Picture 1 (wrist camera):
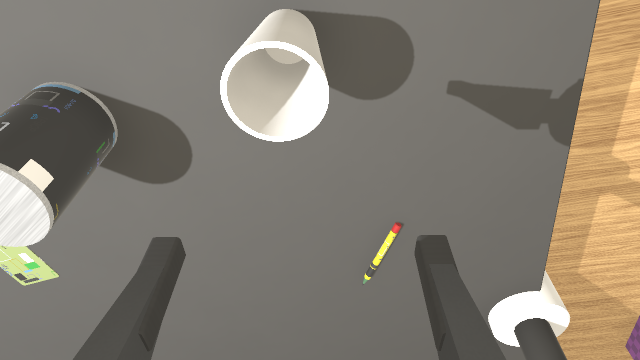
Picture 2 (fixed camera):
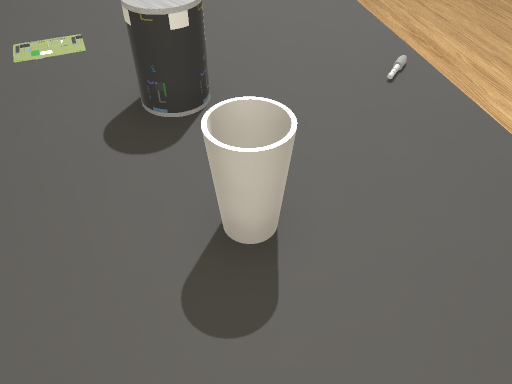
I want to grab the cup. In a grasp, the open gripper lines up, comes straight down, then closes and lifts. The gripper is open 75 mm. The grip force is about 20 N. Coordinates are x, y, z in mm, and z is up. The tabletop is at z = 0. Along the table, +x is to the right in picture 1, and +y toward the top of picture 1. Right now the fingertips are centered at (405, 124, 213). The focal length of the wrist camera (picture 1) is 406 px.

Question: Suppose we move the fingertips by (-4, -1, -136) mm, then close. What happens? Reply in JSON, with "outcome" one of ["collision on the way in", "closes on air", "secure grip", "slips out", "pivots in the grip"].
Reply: {"outcome": "collision on the way in"}

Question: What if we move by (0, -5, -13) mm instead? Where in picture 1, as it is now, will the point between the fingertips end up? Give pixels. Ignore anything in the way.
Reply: (301, 228)

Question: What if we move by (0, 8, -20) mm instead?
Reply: (301, 188)
